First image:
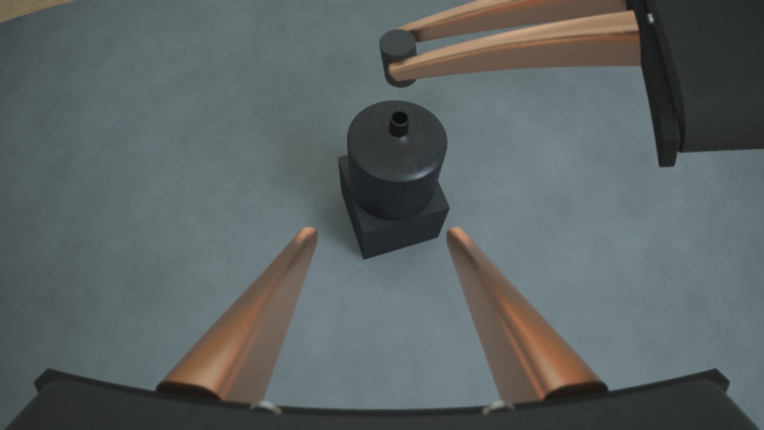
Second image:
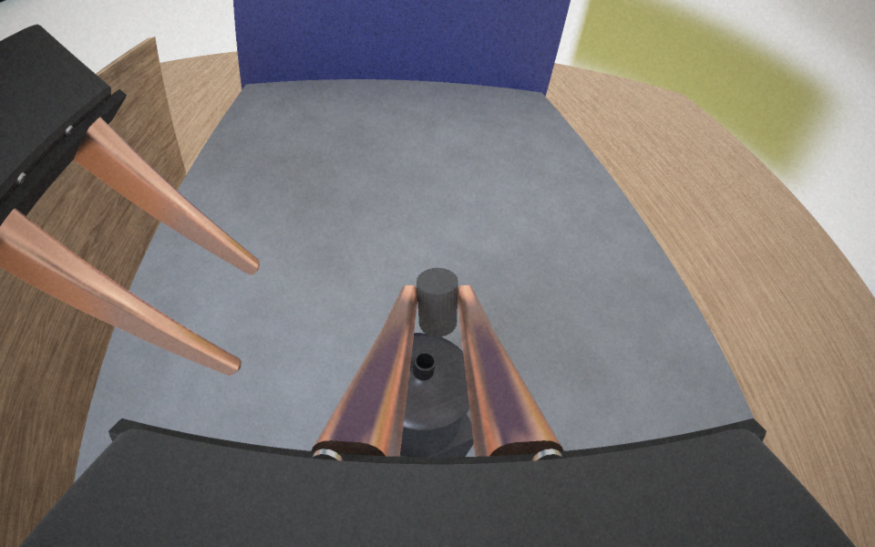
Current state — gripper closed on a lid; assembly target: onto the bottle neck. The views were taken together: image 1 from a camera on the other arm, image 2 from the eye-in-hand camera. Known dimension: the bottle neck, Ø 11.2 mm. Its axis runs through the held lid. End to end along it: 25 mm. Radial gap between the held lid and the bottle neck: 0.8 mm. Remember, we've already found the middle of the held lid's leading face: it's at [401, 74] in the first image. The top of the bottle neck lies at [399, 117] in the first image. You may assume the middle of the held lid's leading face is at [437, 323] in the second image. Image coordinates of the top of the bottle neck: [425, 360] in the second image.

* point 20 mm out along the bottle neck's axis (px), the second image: [429, 339]
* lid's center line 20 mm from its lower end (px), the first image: [398, 48]
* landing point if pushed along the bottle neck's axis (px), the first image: [397, 113]
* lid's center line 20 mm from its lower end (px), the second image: [437, 289]
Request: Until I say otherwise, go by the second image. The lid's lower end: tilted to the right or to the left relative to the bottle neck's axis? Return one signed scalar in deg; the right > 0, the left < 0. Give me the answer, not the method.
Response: 8
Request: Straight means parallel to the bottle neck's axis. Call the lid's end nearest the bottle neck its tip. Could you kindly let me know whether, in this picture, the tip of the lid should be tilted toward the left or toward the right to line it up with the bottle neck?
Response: The tip should be tilted toward the left.
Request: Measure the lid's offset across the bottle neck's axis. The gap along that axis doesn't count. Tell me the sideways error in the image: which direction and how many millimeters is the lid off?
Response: Right, 3 mm
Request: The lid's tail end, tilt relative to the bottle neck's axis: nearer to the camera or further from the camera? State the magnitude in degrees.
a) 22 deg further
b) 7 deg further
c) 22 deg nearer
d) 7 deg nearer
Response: b
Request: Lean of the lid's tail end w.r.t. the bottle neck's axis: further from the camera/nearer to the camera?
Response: further
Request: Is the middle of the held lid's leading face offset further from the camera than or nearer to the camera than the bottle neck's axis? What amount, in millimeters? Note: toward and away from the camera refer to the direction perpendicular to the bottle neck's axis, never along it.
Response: further, 2 mm
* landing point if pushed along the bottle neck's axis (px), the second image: [430, 358]
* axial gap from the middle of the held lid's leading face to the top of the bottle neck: 31 mm
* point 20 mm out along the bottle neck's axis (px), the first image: [402, 94]
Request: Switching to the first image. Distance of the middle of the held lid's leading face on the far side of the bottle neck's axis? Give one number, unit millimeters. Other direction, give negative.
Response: 3
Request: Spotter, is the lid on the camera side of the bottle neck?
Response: No
